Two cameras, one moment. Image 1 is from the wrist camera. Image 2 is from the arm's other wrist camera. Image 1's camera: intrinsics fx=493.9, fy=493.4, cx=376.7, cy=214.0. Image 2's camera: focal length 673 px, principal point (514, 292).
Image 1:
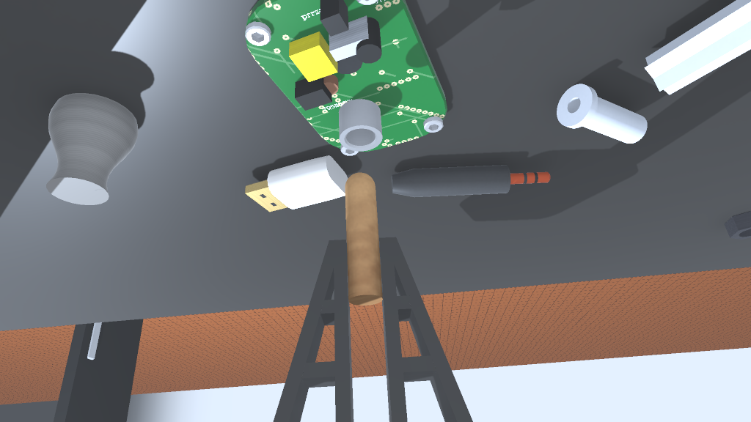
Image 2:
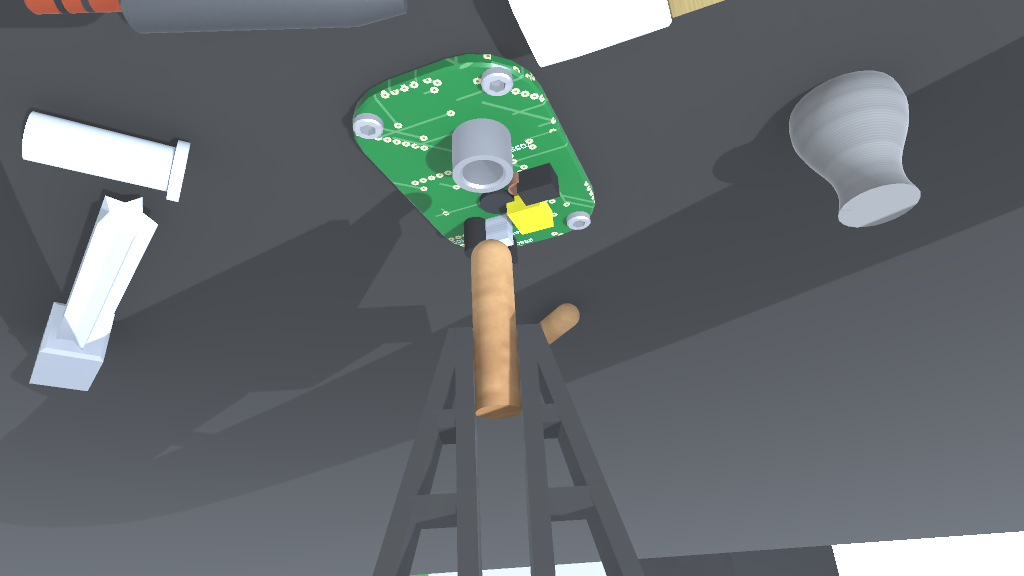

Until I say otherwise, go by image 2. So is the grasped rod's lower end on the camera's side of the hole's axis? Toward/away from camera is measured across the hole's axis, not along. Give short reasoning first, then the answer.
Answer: Image 2: tip at (490, 242), hole at (482, 174)
Image 1: tip at (359, 175), hole at (360, 138)
Let g be the gap along the axis, d the offset away from image 2's camera, and s the offset to the right in image 2
s ≈ 0.8 mm
In image 2 it looks 11.7 mm out along the axis: 0.79 g + 0.61 d = 11.7
In image 1 it looks 8.4 mm out along the axis: 0.81 g - 0.59 d - 0.01 s = 8.4
Solving: g = 12.5 mm, d = 3.0 mm
Final answer: No
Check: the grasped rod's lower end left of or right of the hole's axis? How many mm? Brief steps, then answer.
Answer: Tip at (490, 242), hole at (482, 174)
Gap along the axis ≈ 12.6 mm
Pushed straight in, it lands at (487, 184)
Its miss has a component of 4.3 px right
Scale that way ≈ 5.51 px/mm
Offset = 4.3 / 5.51 = 0.8 mm
Final answer: Right, 0.8 mm
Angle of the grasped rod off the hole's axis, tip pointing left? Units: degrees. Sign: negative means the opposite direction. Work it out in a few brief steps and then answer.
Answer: Tip at (490, 242)
30 mm back along its center line: (498, 407)
If it were straight, that would be at (498, 407)
The difference has a component of 0.0 px right
At about 6.48 px/mm, that's 0.0 / 6.48 = 0.0 mm
Its back end leans asin(0.0 / 30) = 0° that way
Final answer: 0
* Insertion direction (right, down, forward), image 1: [-0.06, -0.88, 0.46]
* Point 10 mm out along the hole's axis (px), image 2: (485, 221)
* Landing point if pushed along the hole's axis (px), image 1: (357, 132)
